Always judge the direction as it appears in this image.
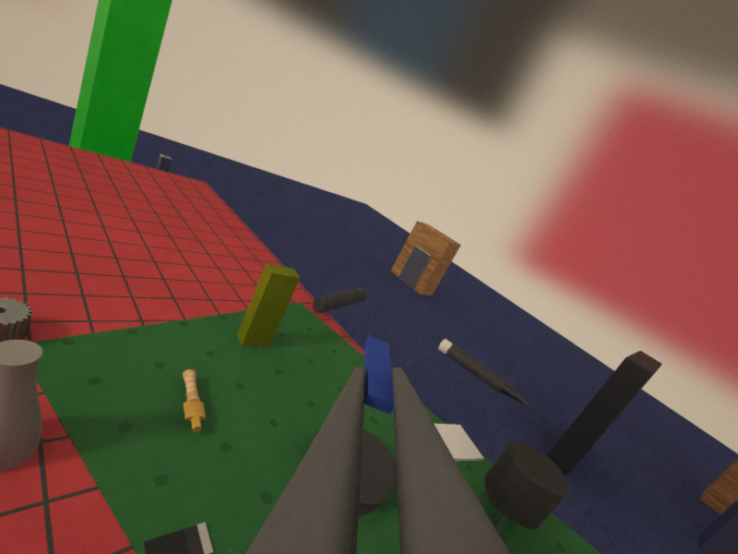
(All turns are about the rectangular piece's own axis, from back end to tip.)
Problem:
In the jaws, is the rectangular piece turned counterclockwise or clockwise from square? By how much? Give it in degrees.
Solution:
26 degrees clockwise
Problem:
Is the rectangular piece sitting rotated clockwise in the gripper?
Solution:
yes
